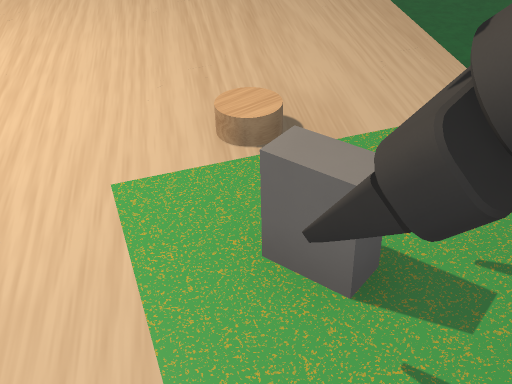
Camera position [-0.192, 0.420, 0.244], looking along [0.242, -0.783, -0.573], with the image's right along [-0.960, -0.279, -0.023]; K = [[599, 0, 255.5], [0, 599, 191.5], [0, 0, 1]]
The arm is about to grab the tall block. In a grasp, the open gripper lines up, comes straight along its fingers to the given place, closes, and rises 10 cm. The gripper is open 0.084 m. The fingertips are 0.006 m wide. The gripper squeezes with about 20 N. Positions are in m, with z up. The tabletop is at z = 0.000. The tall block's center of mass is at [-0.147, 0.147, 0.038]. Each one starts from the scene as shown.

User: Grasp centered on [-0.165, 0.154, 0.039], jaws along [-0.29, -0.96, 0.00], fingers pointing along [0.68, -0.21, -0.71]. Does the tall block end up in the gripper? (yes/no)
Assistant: yes

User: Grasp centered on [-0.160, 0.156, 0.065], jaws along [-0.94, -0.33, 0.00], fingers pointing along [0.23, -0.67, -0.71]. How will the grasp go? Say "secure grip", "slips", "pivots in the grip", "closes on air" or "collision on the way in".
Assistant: slips

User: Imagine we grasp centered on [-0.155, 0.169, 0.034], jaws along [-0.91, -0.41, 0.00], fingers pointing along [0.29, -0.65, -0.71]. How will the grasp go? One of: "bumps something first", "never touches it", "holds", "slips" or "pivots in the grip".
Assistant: slips

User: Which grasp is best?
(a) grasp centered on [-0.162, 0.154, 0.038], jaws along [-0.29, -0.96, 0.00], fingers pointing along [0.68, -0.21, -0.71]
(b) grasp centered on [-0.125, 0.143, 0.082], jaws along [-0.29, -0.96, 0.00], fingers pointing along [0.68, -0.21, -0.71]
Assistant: (a)

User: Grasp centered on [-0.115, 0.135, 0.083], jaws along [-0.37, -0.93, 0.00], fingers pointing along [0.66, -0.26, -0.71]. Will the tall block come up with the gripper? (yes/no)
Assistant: no

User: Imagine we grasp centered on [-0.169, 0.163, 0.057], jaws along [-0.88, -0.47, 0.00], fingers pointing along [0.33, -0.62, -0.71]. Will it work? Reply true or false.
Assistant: false

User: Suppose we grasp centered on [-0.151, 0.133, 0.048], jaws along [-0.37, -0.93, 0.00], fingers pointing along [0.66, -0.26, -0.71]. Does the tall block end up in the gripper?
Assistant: Yes.

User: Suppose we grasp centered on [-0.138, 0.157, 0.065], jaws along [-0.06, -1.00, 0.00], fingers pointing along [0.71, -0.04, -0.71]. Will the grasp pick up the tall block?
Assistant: Yes.

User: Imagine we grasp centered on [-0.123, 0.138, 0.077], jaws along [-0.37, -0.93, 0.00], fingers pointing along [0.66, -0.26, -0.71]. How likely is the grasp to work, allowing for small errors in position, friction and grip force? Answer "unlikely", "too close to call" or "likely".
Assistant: too close to call
